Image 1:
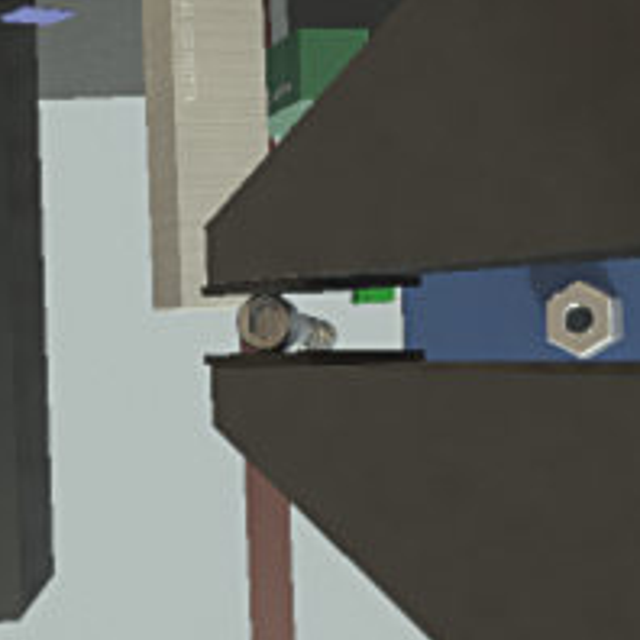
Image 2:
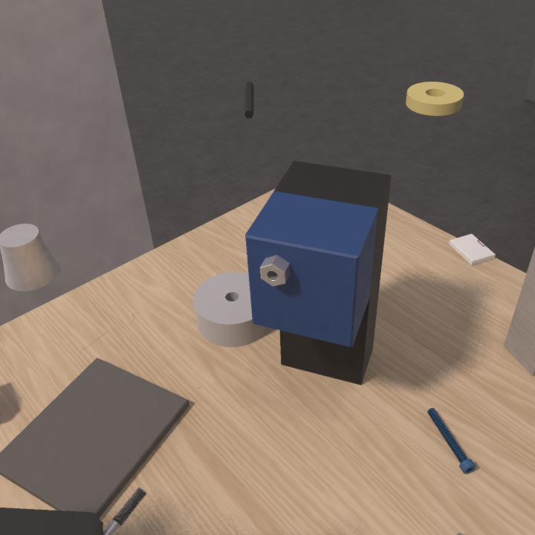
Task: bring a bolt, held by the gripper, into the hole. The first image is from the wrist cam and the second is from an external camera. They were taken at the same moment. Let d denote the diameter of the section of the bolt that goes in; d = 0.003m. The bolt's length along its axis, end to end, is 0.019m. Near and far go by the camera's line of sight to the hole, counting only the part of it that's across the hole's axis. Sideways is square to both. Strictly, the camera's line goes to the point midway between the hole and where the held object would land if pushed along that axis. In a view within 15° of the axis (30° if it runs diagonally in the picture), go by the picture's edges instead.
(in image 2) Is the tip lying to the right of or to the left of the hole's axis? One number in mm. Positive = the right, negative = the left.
-2.5
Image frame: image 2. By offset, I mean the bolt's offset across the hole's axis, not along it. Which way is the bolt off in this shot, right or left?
It's off to the left.
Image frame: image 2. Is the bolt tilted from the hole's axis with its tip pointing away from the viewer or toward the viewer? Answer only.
Toward
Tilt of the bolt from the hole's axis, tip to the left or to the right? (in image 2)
Right
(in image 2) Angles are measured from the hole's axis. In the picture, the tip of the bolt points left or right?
right
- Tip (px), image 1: (321, 335)
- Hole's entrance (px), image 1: (578, 319)
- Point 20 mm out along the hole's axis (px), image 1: (534, 321)
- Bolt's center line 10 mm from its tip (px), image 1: (294, 329)
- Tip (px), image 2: (142, 490)
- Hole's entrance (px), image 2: (272, 276)
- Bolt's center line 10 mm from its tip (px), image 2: (115, 524)
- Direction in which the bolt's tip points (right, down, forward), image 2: [0.54, -0.61, 0.58]
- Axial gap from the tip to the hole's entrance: 89.9 mm
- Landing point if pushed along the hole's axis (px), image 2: (265, 274)
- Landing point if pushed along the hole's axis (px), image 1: (596, 320)
